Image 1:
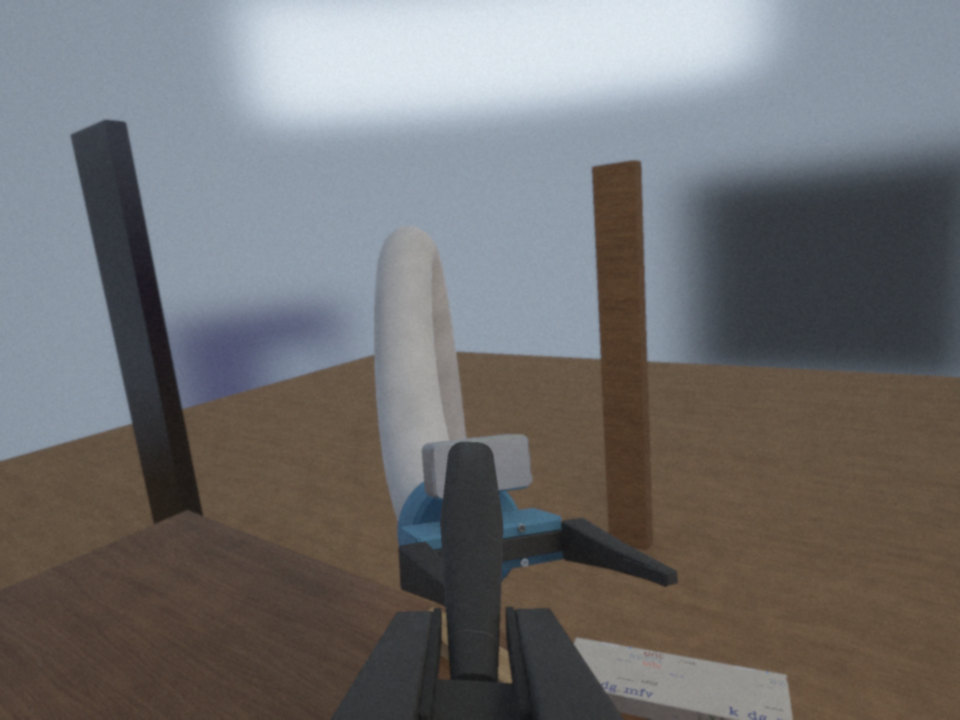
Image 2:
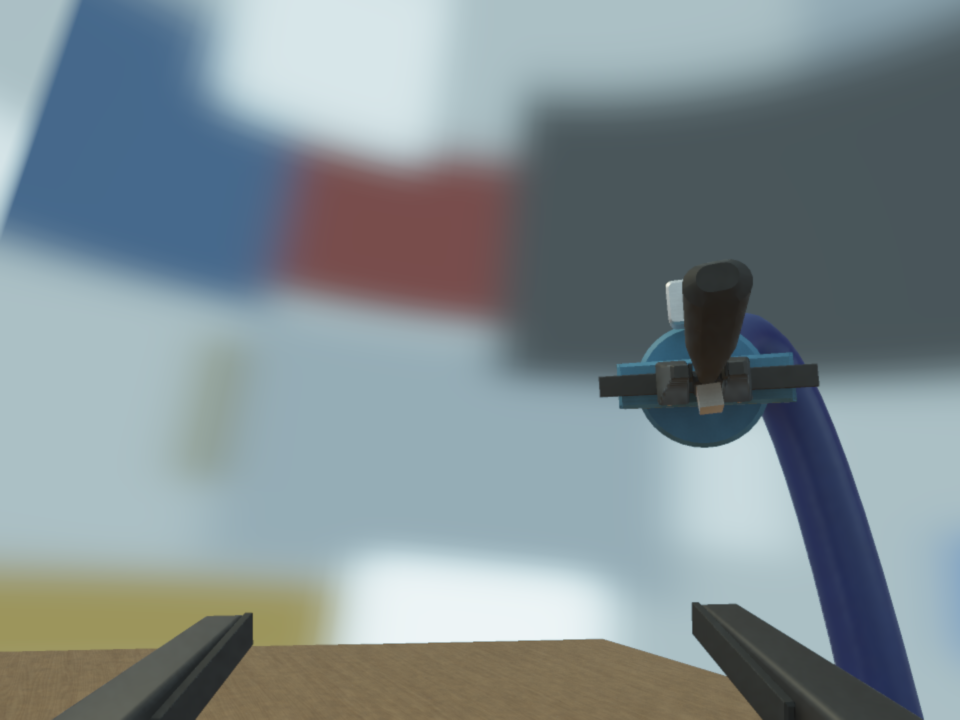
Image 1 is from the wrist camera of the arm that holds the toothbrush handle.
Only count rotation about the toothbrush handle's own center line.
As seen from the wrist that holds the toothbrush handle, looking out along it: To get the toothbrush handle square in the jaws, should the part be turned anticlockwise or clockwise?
anticlockwise
